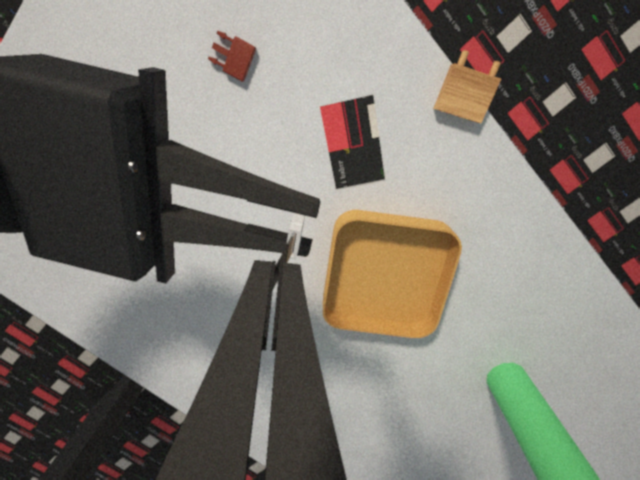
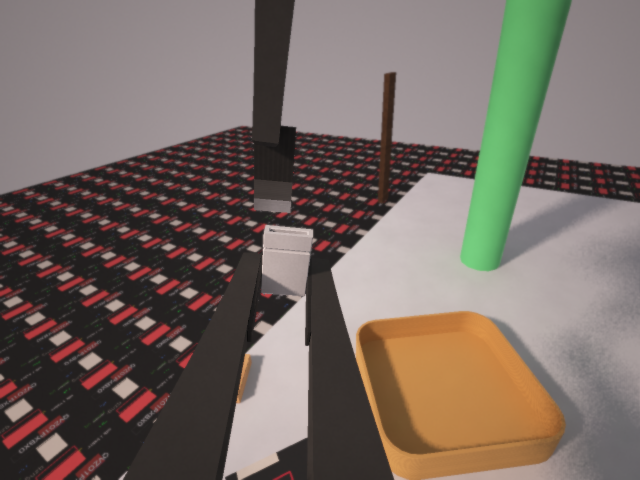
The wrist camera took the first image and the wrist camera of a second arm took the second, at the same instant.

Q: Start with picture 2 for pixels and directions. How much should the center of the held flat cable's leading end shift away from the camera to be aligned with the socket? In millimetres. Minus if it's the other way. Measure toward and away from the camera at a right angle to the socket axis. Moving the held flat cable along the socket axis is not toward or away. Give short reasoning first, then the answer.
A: Picture 2: leading end at [272, 210], socket at [288, 231]
Picture 1: leading end at [292, 242], socket at [292, 245]
Let g be the gap along the axis, d the offset away from picture 2's camera, and s the offset to the right in picture 2
s ≈ -5.3 mm
In picture 2 it looks 5.6 mm out along the axis: 0.87 g + 0.49 d + 0.01 s = 5.6
In picture 1 it looks -0.1 mm across the axis (right is positive): 1.0 d + 0.1 s = -0.1
Solving: g = 6.3 mm, d = 0.4 mm
Answer: -0.4
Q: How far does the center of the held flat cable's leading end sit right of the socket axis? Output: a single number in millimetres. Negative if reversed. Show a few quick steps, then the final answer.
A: Leading end at [272, 210], socket at [288, 231]
Gap along the axis ≈ 6.2 mm
Pushed straight in, it lands at [271, 229]
Its miss has a component of 17.7 px left
Scale that way ≈ 3.31 px/mm
Offset = 17.7 / 3.31 = 5.3 mm
Answer: -5.3
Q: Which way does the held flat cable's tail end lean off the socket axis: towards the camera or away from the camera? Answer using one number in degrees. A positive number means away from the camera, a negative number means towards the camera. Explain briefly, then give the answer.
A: Leading end at [272, 210]
10 mm back along its center line: [273, 180]
If it were straight, that would be at [274, 178]
The difference has a component of 1.7 px towards the camera
At about 1.31 px/mm, that's 1.7 / 1.31 = 1.3 mm
Its tail end leans asin(1.3 / 10) = 7° that way, so its leading end points away from the camera
Answer: -7
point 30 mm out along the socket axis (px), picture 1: [280, 291]
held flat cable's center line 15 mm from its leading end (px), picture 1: [282, 262]
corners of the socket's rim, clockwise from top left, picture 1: [292, 233], [296, 234], [292, 256], [288, 255]
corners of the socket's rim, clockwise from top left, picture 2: [270, 227], [307, 231], [307, 234], [269, 230]
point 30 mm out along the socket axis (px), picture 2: [298, 131]
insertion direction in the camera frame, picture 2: [-0.13, 0.86, 0.50]
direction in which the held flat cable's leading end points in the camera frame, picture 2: [-0.11, 0.78, 0.61]
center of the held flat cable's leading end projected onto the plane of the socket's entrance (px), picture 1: [295, 234]
